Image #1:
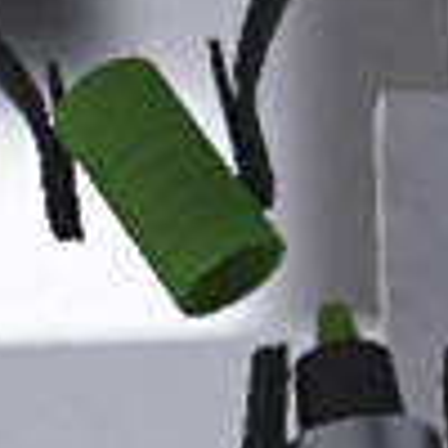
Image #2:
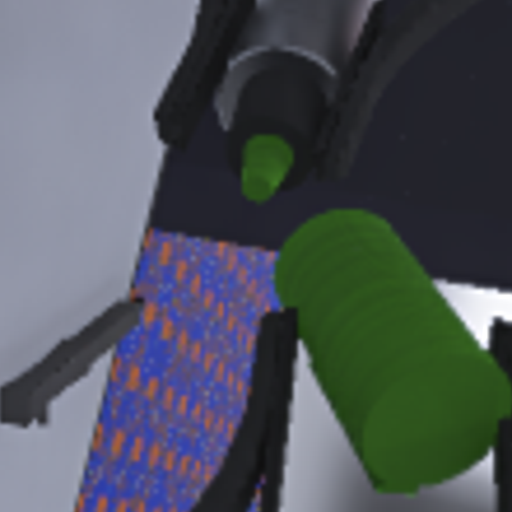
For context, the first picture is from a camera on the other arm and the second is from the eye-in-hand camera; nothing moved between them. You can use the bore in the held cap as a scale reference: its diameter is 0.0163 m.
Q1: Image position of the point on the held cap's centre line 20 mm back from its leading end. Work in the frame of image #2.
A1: [387, 344]
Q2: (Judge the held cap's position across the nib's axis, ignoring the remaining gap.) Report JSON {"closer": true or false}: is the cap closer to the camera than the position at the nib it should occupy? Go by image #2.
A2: {"closer": false}
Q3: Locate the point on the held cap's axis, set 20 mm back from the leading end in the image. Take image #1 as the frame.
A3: [164, 181]
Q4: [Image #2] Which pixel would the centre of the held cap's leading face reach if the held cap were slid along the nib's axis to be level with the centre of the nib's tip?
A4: [346, 224]
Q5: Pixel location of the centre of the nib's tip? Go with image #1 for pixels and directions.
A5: [333, 310]
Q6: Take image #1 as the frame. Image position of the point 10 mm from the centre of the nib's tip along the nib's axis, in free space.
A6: [323, 253]
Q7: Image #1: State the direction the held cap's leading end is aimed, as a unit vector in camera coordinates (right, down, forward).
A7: [0.57, 0.78, -0.25]
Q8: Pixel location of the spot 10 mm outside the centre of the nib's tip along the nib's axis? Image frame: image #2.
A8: [243, 230]
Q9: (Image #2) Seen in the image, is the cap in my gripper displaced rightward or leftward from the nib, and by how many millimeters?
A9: Rightward, 14.2 mm
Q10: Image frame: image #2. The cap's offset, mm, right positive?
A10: 14.2 mm
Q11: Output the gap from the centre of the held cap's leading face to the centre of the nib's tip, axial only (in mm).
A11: 10.3
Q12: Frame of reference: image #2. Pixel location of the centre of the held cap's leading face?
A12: [337, 268]
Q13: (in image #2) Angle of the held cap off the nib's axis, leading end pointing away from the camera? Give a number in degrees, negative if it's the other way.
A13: 15
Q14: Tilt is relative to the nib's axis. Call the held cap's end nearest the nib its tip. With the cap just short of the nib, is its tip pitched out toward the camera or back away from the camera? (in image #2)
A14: Back away from the camera
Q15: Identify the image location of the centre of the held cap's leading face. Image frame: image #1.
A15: [233, 279]
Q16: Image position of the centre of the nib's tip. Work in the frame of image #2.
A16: [257, 189]
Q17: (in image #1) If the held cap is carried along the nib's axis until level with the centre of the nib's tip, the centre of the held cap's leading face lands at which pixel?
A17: [240, 337]
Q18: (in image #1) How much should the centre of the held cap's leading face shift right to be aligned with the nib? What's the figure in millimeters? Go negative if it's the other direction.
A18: 13.7
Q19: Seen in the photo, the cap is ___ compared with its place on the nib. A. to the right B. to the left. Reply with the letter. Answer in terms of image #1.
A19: B
